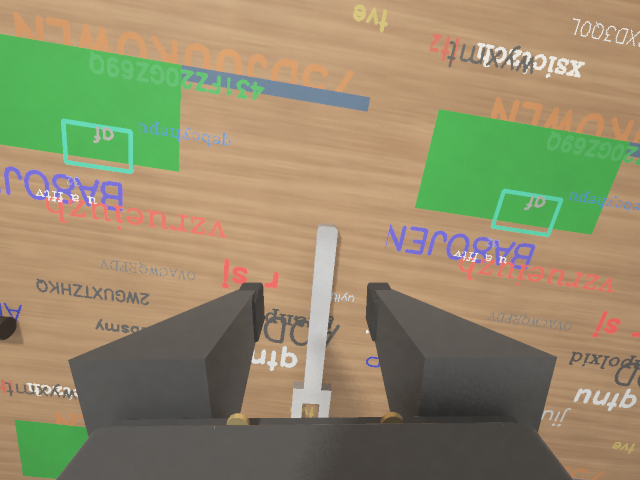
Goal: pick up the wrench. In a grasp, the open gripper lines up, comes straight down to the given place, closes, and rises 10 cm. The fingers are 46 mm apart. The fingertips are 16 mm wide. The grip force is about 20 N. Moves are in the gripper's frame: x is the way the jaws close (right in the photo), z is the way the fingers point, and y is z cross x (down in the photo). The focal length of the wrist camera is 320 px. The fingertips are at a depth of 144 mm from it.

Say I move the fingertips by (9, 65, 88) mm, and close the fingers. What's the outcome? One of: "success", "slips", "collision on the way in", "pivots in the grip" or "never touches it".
success

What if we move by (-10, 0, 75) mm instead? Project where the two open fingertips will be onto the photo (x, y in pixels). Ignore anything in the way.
(265, 248) and (333, 248)

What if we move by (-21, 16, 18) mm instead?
(229, 312) and (318, 311)

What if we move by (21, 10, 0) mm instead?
(311, 320) and (411, 319)
